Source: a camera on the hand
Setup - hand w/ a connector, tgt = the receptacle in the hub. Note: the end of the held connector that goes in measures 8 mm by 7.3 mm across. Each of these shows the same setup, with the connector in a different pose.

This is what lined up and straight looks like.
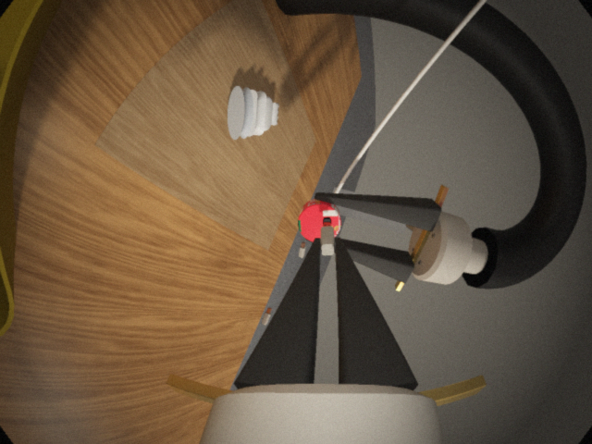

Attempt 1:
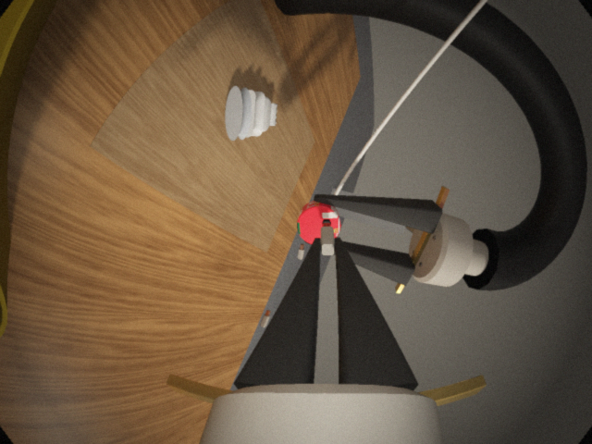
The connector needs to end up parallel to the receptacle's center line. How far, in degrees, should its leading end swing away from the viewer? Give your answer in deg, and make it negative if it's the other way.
0
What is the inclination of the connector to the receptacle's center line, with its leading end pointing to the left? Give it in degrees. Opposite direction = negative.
0
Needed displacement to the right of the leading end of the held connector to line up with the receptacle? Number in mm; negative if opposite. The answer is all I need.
0.0
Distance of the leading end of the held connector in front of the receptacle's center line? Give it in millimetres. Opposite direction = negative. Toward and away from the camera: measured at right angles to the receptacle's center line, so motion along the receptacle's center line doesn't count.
0.1
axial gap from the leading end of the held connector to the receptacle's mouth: 7.1 mm

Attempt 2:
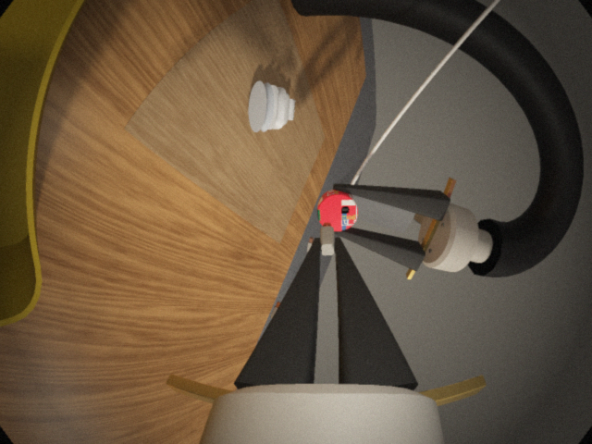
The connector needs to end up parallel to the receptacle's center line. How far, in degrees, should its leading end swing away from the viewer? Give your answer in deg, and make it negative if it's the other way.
0
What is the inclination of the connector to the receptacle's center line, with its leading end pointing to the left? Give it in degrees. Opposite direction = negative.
0
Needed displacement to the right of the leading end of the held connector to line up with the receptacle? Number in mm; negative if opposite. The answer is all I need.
18.9
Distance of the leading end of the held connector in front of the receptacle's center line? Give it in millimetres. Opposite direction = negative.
-2.2
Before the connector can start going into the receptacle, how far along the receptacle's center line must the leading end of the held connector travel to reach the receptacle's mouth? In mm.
Can't tell exactly from this far: about 12 to 35 mm. A closer look would help.

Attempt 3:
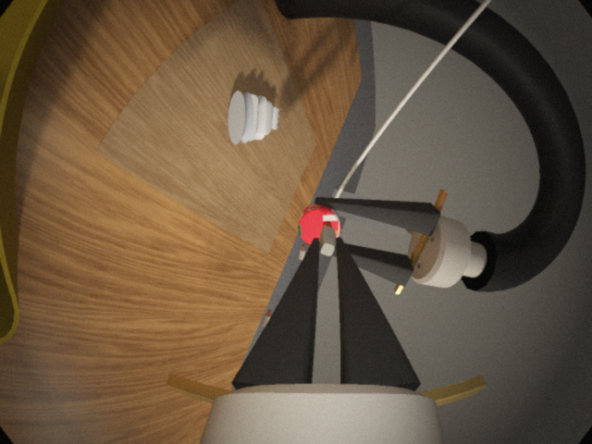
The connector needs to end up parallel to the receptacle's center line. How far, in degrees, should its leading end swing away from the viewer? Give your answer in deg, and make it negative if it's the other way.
0
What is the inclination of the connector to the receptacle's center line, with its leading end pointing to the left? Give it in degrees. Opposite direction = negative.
0
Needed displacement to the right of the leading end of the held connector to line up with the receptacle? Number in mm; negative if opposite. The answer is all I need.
-0.1
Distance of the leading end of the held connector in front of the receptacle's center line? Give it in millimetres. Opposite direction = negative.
4.5
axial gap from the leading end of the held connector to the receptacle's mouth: 11.1 mm

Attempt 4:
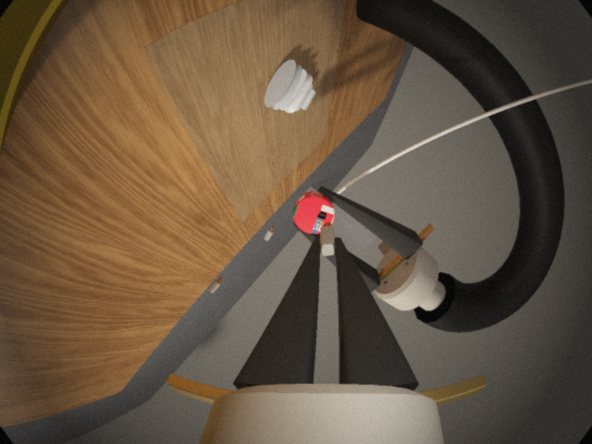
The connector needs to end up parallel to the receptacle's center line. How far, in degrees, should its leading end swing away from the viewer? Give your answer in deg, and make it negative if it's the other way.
1
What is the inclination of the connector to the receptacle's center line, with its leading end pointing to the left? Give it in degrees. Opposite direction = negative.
0
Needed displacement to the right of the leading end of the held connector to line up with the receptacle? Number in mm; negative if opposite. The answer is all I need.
-4.7
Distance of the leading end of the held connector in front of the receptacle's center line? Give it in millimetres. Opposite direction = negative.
-0.8
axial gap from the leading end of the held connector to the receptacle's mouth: 21.5 mm

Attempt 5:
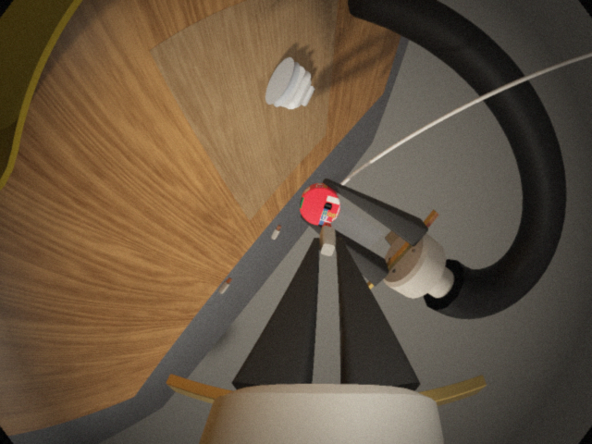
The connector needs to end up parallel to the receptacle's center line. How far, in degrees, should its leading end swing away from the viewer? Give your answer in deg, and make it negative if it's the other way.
0
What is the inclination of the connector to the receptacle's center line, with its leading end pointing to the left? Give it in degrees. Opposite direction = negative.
0
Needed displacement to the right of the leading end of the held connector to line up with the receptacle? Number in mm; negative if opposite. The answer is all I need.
1.8
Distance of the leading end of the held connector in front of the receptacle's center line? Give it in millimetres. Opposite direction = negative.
-7.6
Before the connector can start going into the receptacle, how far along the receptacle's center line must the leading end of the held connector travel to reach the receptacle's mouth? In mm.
Can't tell exactly from this far: about 15 to 39 mm. A closer look would help.
